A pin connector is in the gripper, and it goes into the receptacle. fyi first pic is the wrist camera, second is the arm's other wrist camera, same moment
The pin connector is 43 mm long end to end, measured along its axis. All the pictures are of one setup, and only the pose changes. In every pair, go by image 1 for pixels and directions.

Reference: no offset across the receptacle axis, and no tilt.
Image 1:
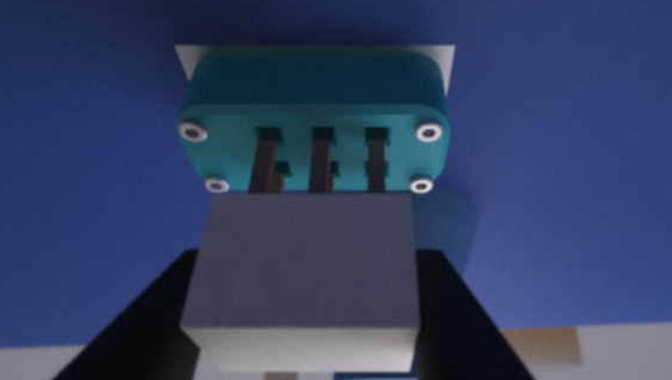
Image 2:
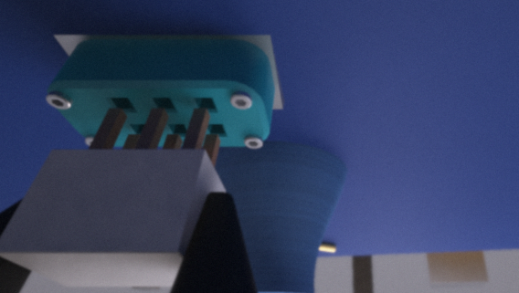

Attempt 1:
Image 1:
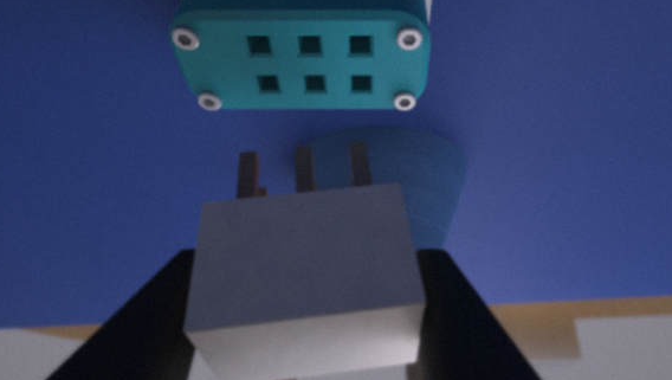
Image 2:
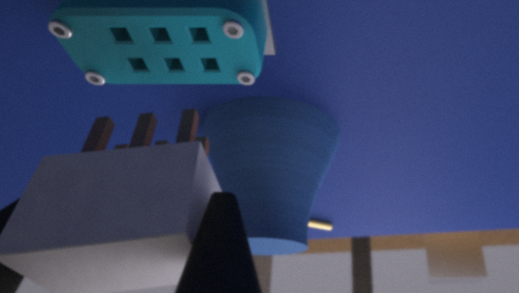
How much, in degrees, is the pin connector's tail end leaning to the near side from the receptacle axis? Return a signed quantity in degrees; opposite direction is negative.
6
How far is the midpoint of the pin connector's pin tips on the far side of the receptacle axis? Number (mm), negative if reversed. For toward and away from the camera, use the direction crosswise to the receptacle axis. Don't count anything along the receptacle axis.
11.0
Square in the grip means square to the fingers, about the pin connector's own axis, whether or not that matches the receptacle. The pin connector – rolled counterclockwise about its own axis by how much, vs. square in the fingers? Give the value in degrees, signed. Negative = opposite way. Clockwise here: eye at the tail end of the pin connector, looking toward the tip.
0
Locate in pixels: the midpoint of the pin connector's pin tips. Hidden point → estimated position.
[307, 170]
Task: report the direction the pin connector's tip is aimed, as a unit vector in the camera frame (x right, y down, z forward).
[-0.13, -0.73, 0.67]

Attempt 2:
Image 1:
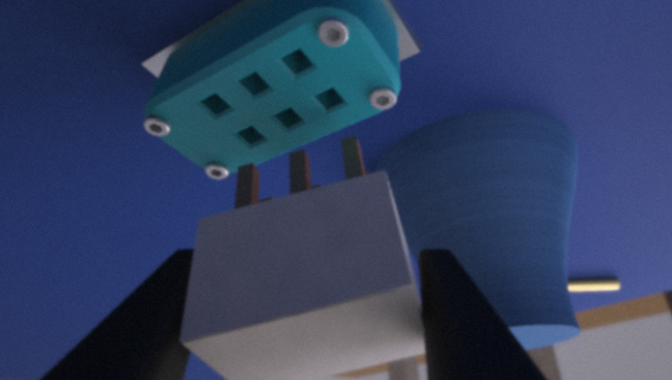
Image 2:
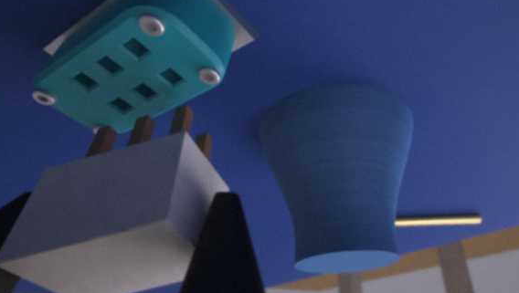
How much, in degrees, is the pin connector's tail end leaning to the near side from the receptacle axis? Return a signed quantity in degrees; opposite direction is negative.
8
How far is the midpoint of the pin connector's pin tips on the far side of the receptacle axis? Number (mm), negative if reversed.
9.8
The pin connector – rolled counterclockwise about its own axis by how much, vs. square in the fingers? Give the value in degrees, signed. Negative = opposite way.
13
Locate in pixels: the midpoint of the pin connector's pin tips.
[307, 174]
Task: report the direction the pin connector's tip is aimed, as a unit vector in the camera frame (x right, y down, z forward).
[-0.14, -0.70, 0.70]

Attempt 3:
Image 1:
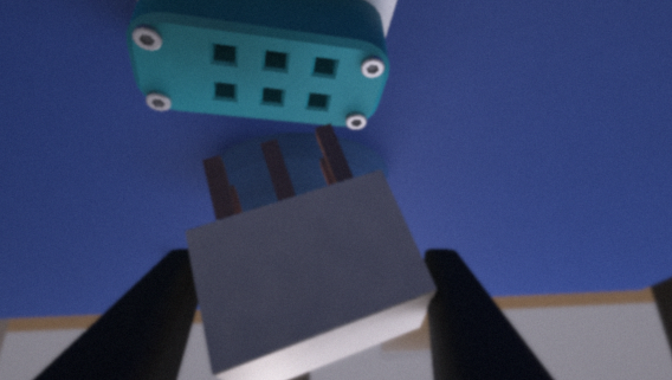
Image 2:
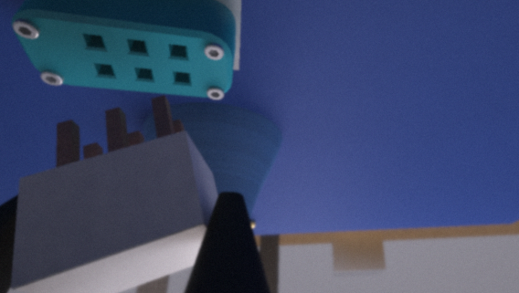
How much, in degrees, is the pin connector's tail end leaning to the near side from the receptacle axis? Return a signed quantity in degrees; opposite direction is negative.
-1
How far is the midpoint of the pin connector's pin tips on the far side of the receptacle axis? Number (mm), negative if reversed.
1.7
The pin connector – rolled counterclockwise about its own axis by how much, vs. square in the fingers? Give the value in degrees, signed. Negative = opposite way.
-1
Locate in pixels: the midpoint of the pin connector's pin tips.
[274, 161]
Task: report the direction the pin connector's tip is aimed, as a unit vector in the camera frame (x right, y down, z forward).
[-0.36, -0.80, 0.48]
